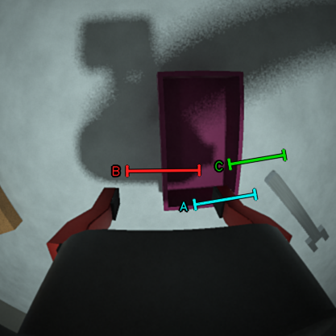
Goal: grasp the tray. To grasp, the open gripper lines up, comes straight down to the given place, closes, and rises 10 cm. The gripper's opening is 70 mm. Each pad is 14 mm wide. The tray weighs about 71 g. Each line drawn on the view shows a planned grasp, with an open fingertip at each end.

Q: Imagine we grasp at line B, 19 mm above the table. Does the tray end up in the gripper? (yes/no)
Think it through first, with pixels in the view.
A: Open fingertips: (127, 171) and (199, 170)
Way in: clear.
The fingers overlap it by 18 mm from their tips.
Width at the pads: 4 mm
Once gripped, the pads press on it head-on.
Weight: about 71 g
Center of mass: (198, 139), 44 mm horizontally from the middle of where it's gripped
The pads can hold that.
Answer: yes
